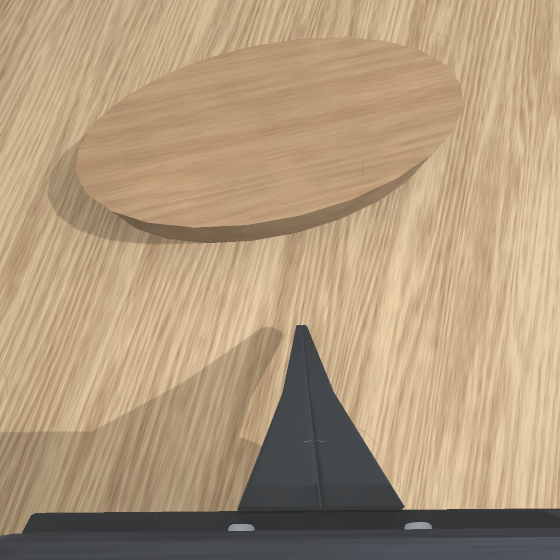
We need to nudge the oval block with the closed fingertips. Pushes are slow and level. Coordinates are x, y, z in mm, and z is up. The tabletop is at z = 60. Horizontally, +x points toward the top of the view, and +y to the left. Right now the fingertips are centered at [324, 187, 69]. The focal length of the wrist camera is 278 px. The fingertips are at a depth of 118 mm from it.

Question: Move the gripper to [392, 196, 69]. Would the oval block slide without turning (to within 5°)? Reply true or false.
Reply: true

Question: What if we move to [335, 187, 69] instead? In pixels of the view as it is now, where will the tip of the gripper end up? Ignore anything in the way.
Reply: [300, 304]
